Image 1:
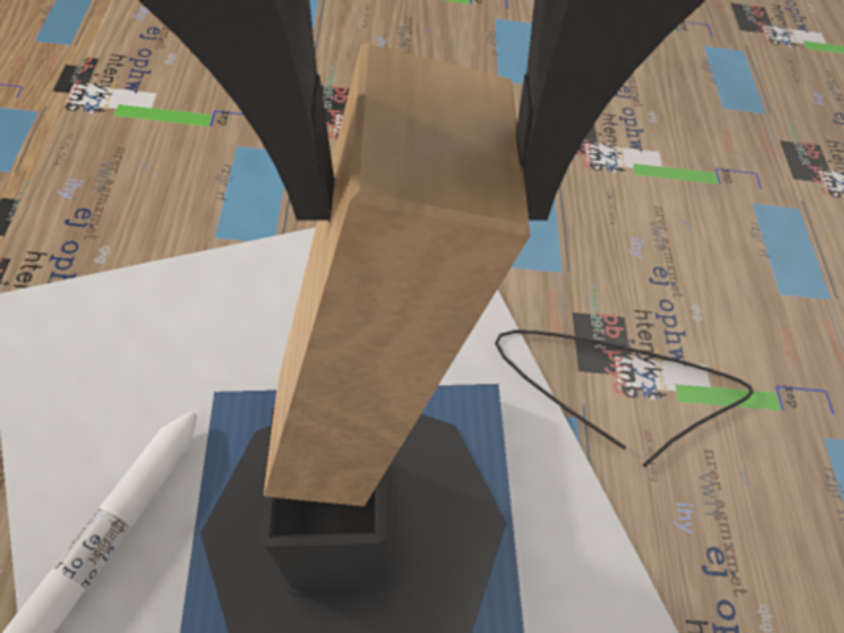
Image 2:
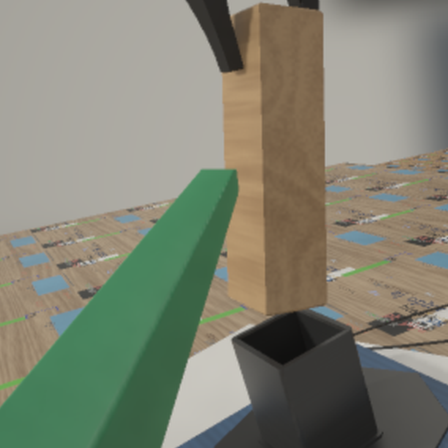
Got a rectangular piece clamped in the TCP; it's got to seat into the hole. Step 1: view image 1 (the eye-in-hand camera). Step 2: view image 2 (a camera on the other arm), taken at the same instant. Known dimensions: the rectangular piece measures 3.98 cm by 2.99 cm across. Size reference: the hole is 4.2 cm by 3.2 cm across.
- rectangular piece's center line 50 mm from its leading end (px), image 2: (274, 193)
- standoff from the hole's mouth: 15.7 mm
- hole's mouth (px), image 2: (289, 333)
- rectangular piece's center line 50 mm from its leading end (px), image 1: (351, 360)
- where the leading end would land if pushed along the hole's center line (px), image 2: (285, 332)
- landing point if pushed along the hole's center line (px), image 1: (324, 460)
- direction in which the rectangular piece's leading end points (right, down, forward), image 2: [0.01, 1.00, 0.08]
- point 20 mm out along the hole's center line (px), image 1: (319, 444)
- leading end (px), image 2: (276, 302)
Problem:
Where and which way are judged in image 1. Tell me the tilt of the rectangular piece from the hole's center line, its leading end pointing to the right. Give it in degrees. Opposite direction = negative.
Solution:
-16
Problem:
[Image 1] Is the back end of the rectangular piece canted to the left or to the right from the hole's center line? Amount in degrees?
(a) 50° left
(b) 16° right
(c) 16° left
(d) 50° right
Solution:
b
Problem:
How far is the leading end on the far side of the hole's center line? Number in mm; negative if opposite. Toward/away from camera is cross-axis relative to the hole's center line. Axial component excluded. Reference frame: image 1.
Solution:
+3.2
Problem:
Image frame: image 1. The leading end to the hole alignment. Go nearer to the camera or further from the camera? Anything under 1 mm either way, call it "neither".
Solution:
nearer
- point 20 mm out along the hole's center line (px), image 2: (278, 294)
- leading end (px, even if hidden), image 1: (319, 440)
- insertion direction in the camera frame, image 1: [0.00, 0.55, 0.83]
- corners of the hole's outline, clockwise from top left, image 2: (238, 337), (295, 308), (343, 329), (283, 363)
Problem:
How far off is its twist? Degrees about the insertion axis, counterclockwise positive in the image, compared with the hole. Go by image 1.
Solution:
-2
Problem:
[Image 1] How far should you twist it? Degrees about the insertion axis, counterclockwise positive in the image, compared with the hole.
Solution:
+2
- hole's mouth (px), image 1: (326, 469)
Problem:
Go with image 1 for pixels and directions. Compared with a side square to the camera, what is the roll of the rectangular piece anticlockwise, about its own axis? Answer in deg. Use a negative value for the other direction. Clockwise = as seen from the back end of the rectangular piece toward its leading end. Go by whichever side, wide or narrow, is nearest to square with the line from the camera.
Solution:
+15
